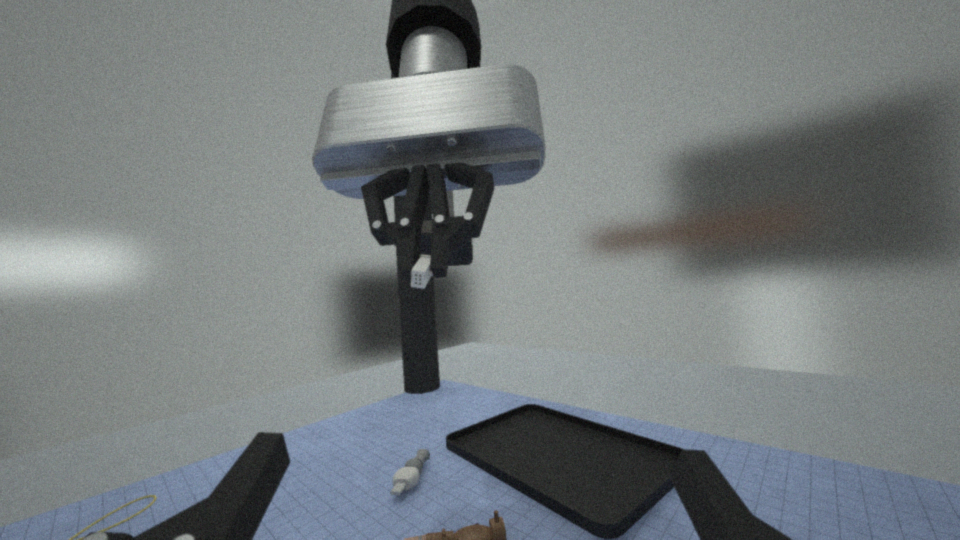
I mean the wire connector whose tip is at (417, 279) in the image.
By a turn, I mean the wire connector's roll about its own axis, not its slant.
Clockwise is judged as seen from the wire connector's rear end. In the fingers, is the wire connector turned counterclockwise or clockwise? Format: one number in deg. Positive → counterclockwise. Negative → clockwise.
+12.3
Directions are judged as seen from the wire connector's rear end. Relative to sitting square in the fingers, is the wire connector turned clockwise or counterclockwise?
Counterclockwise
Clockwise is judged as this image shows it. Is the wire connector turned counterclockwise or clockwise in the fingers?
Clockwise
